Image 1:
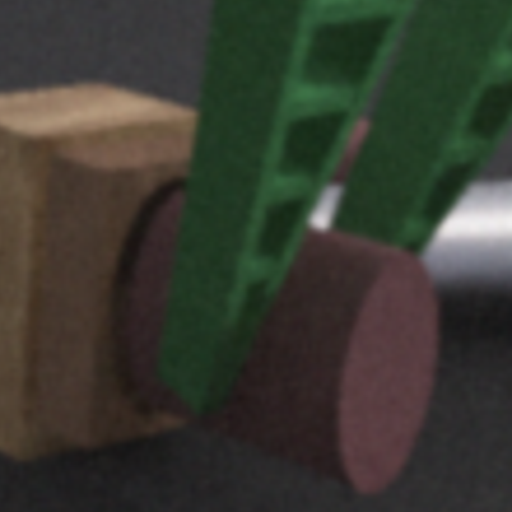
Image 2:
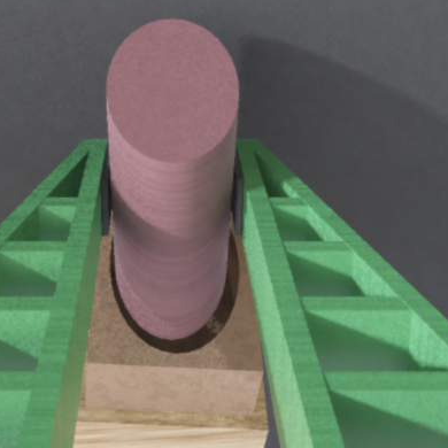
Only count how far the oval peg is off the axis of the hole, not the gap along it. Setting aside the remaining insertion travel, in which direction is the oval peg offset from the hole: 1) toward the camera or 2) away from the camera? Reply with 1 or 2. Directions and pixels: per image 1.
2

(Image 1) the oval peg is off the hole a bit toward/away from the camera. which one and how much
away, 0.9 mm

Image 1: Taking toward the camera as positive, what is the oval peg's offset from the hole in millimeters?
-0.9 mm

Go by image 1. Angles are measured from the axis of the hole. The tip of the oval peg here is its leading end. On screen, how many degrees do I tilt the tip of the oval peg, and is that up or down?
2°, up

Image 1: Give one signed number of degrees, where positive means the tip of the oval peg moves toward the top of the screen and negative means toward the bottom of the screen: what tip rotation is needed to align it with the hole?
2

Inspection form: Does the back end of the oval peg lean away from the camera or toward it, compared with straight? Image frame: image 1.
The back end leans 4° away from the camera.

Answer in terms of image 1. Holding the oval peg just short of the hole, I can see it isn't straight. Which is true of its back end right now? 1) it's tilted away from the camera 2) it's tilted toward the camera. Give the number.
1
